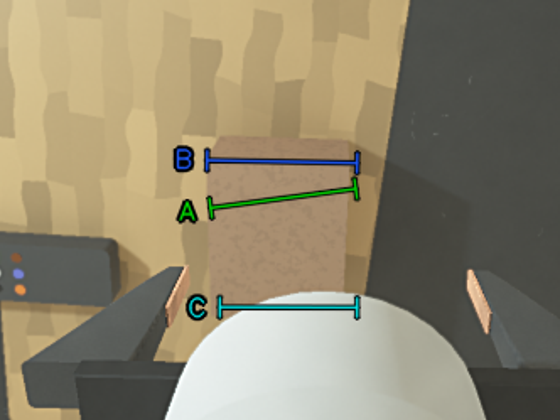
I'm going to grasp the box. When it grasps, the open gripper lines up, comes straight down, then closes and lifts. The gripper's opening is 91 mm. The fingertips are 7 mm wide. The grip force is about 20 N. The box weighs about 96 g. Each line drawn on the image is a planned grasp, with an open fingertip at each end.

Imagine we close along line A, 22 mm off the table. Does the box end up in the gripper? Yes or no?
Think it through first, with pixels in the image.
Open fingertips: (210, 208) and (355, 188)
Way in: clear.
The fingers overlap it by 24 mm from their tips.
Width at the pads: 82 mm
Once gripped, the pads press on it about 10° from head-on.
Weight: about 96 g
Center of mass: (280, 226), 18 mm horizontally from the middle of where it's gripped
The pads can hold that.
Answer: Yes
